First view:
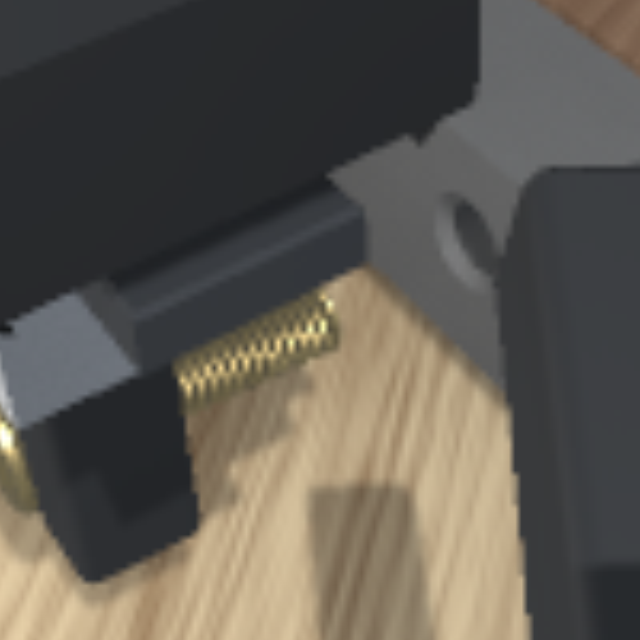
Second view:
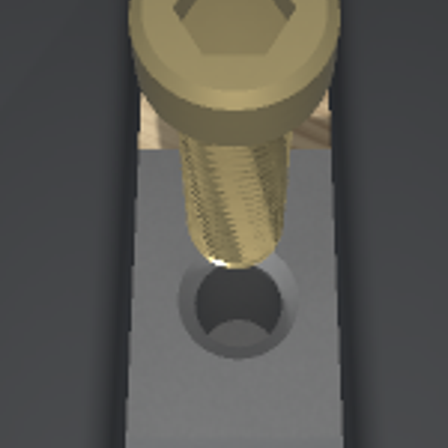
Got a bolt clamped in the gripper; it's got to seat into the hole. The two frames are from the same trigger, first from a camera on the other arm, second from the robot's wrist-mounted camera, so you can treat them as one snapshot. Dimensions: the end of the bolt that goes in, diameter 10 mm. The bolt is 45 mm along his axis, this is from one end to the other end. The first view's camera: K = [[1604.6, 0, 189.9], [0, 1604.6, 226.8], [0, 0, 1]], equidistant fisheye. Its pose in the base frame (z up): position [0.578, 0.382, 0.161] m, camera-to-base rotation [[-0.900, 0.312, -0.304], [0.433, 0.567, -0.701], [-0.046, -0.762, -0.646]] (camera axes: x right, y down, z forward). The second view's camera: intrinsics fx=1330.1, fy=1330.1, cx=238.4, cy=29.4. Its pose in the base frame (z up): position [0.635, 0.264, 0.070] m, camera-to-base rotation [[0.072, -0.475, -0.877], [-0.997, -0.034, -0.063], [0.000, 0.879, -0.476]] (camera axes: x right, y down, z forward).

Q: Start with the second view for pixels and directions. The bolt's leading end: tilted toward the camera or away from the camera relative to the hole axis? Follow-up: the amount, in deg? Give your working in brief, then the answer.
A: Leading end at (235, 223)
30 mm back along its center line: (234, 97)
If it were straight, that would be at (234, 97)
The difference has a component of 0.0 px away from the camera
At about 10.95 px/mm, that's 0.0 / 10.95 = 0.0 mm
Its back end leans asin(0.0 / 30) = 0° that way
=> 0°
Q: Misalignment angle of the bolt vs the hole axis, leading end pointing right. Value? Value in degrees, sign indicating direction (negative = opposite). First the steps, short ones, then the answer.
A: Leading end at (235, 223)
30 mm back along its center line: (234, 97)
If it were straight, that would be at (234, 97)
The difference has a component of 0.0 px left
At about 12.12 px/mm, that's 0.0 / 12.12 = 0.0 mm
Its back end leans asin(0.0 / 30) = 0° that way
=> 0
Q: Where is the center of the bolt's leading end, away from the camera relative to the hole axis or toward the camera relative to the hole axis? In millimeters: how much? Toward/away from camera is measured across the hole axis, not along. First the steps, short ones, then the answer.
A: The second view: leading end at (235, 223), hole at (238, 299)
The first view: leading end at (321, 314), hole at (465, 242)
Let g be the gap along the axis, d the offset away from the second view's camera, and s the offset to the right in the second view
s ≈ -0.3 mm
In the second view it looks 7.5 mm out along the axis: 0.29 g + 0.96 d = 7.5
In the first view it looks 20.1 mm out along the axis: 0.87 g + 0.37 d + 0.33 s = 20.1
Solving: g = 22.8 mm, d = 0.9 mm
=> Away, 0.9 mm
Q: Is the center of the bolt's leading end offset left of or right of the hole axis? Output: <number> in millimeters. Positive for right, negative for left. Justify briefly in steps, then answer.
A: Leading end at (235, 223), hole at (238, 299)
Gap along the axis ≈ 22.8 mm
Pushed straight in, it lands at (236, 291)
Its miss has a component of 2.2 px left
Scale that way ≈ 8.53 px/mm
Offset = 2.2 / 8.53 = 0.3 mm
=> -0.3
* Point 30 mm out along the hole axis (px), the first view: (271, 329)
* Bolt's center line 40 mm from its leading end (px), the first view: (34, 440)
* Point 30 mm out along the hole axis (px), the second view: (238, 207)
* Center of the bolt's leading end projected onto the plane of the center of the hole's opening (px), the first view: (466, 249)
